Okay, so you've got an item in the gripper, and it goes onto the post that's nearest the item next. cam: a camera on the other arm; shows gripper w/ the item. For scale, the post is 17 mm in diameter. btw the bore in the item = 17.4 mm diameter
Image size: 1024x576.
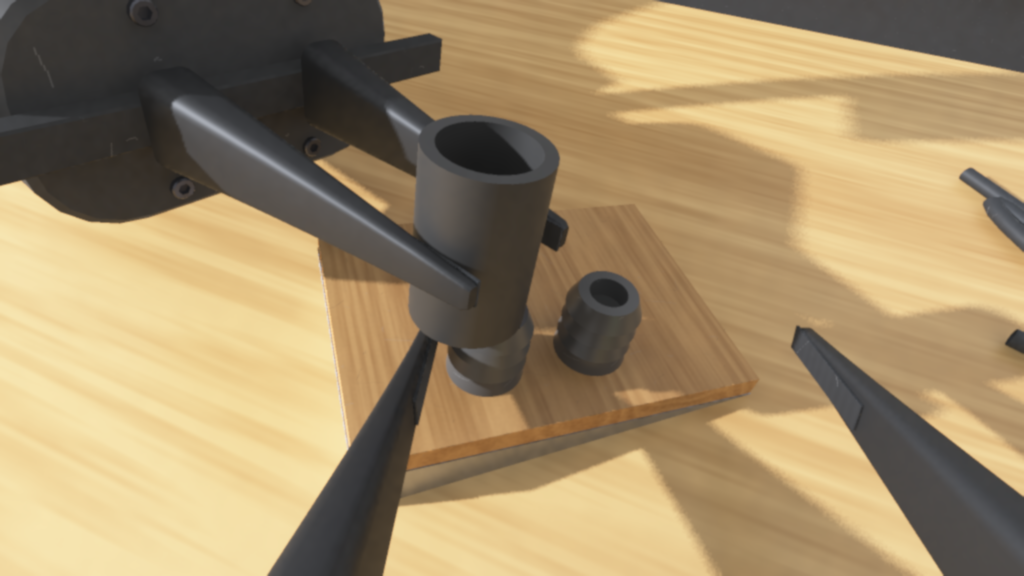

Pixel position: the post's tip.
[495, 308]
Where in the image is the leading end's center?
[466, 307]
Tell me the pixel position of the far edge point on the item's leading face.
[473, 272]
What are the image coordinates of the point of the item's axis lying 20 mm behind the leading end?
[479, 222]
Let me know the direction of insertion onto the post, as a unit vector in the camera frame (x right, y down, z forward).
[-0.16, 0.70, 0.70]
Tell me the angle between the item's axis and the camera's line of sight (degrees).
48
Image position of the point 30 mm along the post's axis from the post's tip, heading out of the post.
[519, 184]
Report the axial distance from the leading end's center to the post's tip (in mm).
1
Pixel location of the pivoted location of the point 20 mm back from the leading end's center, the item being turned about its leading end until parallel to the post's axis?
[477, 228]
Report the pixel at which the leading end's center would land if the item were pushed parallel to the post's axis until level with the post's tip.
[466, 311]
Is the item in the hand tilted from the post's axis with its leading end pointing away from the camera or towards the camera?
Towards
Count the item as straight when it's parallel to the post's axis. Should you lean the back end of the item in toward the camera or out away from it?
toward
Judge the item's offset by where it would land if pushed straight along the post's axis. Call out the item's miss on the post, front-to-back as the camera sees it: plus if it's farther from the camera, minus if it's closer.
-2 mm
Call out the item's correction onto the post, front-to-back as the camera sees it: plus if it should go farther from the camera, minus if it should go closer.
+2 mm
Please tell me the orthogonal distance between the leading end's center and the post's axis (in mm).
6
